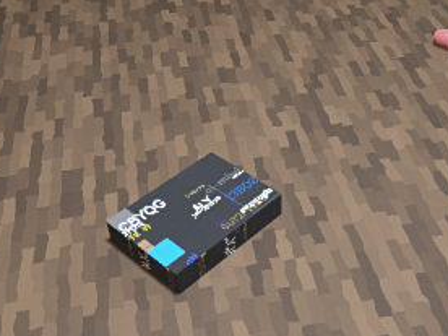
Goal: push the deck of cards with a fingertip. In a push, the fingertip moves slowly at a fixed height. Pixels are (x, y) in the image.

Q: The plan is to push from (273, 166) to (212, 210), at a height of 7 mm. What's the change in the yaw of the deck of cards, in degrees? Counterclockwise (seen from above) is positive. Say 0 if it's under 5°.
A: 0
